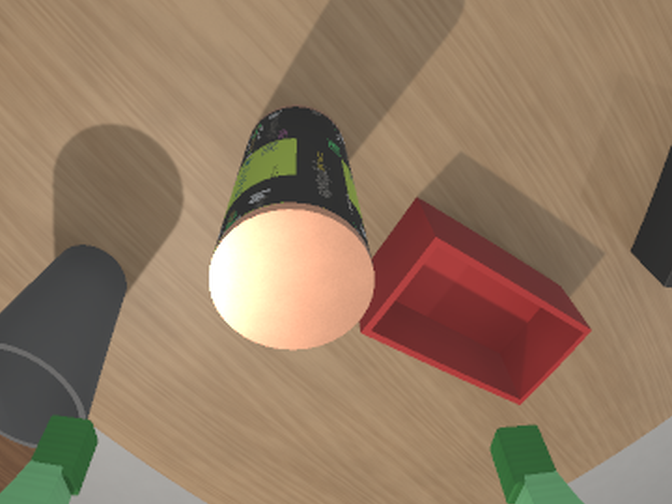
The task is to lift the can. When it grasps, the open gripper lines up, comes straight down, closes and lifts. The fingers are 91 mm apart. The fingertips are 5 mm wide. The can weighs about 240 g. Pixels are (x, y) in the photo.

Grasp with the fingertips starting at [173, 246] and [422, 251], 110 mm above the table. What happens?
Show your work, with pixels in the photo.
Way in: clear.
The fingers overlap it by 24 mm from their tips.
Width at the pads: 52 mm
Once gripped, the pads press on it head-on.
Weight: about 240 g
Center of mass: [294, 201], 1 mm horizontally from the middle of where it's gripped
The pads can hold that.
Answer: It's held firmly, and lifts cleanly.
